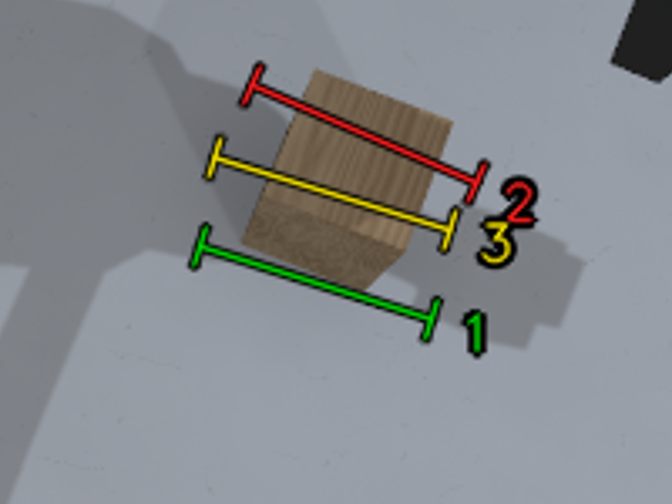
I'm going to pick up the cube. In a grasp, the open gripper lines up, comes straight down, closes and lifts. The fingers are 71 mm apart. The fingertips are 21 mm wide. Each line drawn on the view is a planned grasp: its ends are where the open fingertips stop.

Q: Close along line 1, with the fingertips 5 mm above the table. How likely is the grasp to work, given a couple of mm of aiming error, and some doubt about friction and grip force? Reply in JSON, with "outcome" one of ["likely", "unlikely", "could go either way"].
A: {"outcome": "likely"}
